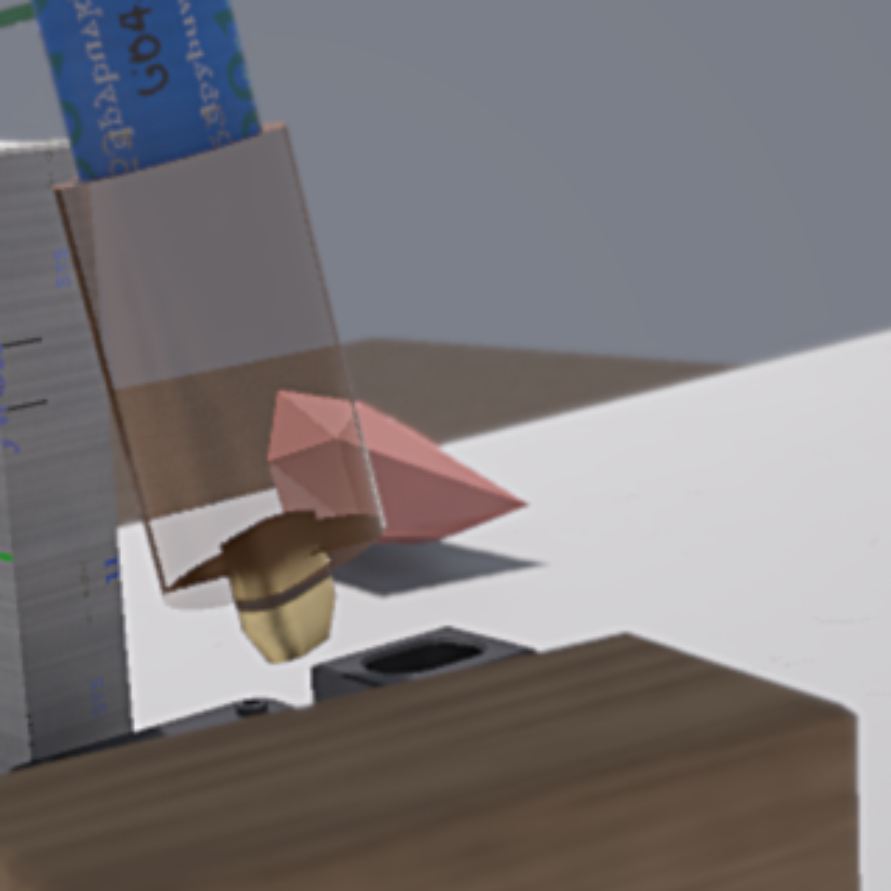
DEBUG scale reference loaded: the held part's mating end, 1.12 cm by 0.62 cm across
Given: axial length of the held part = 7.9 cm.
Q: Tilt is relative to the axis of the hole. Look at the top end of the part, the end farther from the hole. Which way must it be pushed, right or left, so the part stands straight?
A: Right
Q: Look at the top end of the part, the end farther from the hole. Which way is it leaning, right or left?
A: Left
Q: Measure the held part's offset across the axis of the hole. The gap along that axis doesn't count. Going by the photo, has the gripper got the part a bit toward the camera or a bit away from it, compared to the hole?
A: A bit toward the camera, 9.0 mm.
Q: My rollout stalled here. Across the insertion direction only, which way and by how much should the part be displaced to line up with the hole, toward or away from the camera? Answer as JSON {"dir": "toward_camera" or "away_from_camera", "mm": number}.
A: {"dir": "away_from_camera", "mm": 9.0}
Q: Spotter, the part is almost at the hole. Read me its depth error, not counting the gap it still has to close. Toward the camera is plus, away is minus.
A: +9.0 mm
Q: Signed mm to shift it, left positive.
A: -11.8 mm
